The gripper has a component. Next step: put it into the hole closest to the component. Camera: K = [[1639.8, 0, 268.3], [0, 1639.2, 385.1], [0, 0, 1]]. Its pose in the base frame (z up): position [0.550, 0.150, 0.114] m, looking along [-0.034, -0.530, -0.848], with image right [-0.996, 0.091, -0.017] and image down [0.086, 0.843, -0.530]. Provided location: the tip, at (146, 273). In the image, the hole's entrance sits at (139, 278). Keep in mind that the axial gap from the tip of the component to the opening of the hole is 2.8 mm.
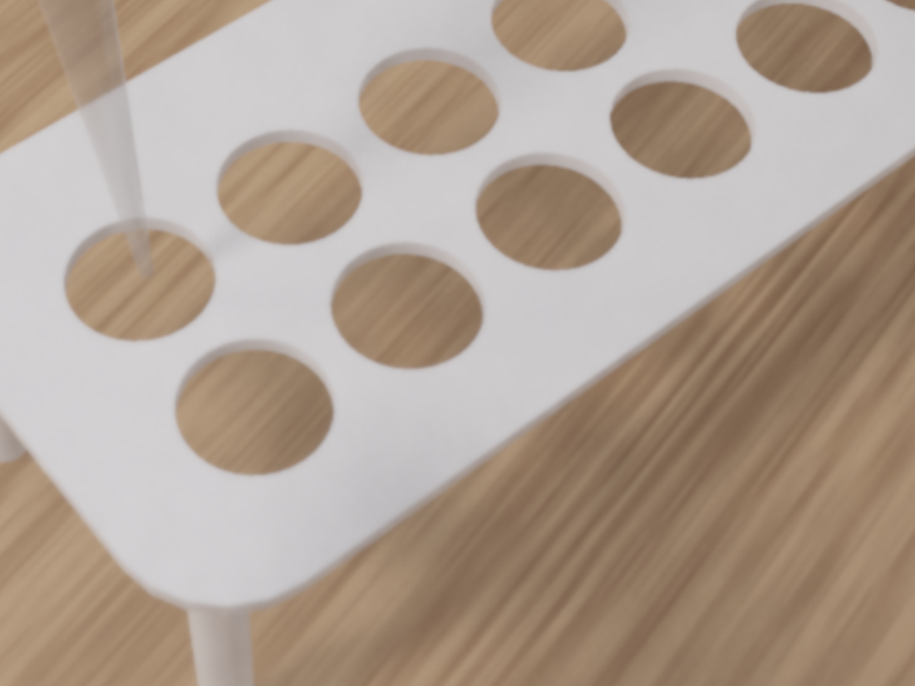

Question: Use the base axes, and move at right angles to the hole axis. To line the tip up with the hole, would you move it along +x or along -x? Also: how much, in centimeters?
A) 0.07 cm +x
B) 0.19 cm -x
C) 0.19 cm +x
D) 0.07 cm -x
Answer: A

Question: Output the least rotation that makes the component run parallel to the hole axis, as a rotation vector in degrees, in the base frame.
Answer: [-7, -5, 0]

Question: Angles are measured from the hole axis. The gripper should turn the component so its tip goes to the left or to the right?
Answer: So the tip goes to the left.

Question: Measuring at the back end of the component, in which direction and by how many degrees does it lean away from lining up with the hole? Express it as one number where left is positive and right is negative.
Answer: +5°

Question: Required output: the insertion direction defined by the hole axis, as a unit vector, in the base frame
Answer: [0.00, 0.00, -1.00]

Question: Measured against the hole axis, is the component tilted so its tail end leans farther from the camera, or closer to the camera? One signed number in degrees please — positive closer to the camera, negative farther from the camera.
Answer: -7

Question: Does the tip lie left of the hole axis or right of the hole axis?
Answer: right

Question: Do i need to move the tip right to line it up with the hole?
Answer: no

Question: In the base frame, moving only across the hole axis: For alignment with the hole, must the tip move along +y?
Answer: no

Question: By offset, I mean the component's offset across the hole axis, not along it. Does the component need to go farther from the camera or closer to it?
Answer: Farther from the camera, by 1.7 mm.
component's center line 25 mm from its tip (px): (88, 45)
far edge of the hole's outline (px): (131, 218)
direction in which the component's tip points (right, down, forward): [0.11, 0.62, 0.78]
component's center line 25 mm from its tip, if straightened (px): (119, 70)
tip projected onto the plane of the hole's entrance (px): (149, 292)
